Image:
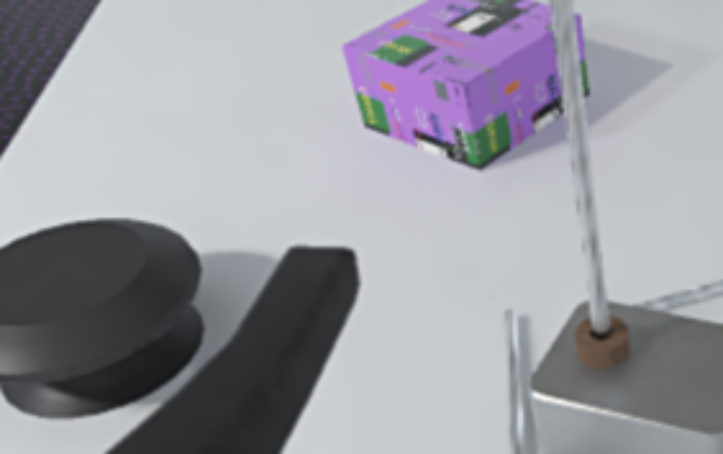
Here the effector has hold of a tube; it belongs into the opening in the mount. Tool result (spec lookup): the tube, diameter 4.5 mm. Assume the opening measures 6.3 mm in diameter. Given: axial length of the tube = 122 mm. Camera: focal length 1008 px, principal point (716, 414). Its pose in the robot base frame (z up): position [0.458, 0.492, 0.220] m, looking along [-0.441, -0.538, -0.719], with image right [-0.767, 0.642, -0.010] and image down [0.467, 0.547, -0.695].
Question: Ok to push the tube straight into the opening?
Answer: Yes. It's lined up and straight, so slide it straight in.
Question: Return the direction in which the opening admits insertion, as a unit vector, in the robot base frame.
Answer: [0.00, 0.00, -1.00]
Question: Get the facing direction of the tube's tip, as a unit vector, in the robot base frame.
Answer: [0.00, 0.00, -1.00]
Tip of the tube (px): (601, 326)
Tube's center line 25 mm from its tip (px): (591, 246)
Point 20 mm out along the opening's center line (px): (594, 270)
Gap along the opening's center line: 2.0 mm
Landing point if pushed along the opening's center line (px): (601, 332)
